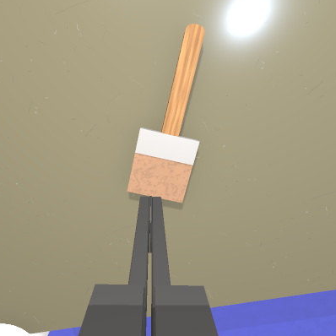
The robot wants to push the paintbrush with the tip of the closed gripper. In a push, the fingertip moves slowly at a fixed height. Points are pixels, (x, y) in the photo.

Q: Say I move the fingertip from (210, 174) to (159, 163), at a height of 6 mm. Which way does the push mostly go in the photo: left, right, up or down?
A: left

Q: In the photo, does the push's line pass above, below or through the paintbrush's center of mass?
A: Below it

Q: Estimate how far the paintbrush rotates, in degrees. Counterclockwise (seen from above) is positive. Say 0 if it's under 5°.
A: -22
